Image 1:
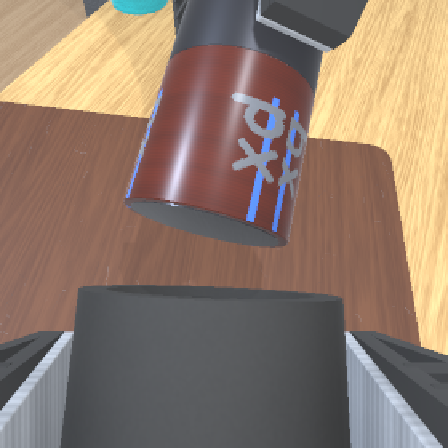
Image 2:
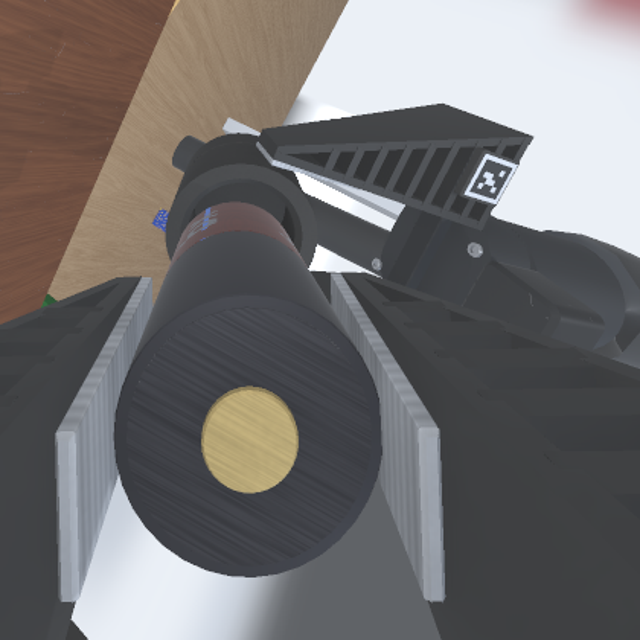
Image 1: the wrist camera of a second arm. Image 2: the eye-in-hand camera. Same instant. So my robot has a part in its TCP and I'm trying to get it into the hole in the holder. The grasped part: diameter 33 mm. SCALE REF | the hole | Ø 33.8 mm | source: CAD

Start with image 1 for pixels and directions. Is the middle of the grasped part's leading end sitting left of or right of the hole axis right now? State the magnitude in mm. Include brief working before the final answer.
Tip at [203, 226], hole at [209, 291]
Gap along the axis ≈ 12.1 mm
Pushed straight in, it lands at [201, 290]
Its miss has a component of 8.4 px left
Scale that way ≈ 5.33 px/mm
Offset = 8.4 / 5.33 = 1.6 mm
Answer: 1.6 mm left
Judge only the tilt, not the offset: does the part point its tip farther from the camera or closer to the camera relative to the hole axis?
Closer
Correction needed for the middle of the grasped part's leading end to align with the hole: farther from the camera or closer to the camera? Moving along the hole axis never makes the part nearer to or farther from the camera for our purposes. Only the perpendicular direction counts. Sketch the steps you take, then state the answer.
Image 1: tip at [203, 226], hole at [209, 291]
Image 2: tip at [234, 261], hole at [241, 237]
Let g be the gap along the axis, d the offset away from image 1's camera, and s the offset to the right in image 1
s ≈ -1.6 mm
In image 1 it looks 12.1 mm out along the axis: 1.0 g + 0.05 d = 12.1
In image 2 it looks -2.1 mm across the axis (right is positive): -0.92 d + 0.4 s = -2.1
Solving: g = 12.0 mm, d = 1.6 mm
Answer: Closer
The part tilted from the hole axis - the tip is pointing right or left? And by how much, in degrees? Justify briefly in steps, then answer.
Tip at [203, 226]
30 mm back along its center line: [237, 94]
If it were straight, that would be at [209, 87]
The difference has a component of 28.6 px right
At about 4.57 px/mm, that's 28.6 / 4.57 = 6.3 mm
Its tail end leans asin(6.3 / 30) = 12° that way, so its tip points left
Answer: 12° left
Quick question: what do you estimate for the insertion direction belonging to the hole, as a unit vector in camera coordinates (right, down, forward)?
[-0.04, 0.96, -0.27]
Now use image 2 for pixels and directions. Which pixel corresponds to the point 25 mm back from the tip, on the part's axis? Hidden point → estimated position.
[238, 301]
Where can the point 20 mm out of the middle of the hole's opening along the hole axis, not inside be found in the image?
[242, 275]
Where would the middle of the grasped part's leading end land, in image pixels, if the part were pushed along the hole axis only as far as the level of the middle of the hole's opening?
[234, 240]
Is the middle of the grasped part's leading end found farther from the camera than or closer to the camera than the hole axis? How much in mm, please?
0.9 mm farther
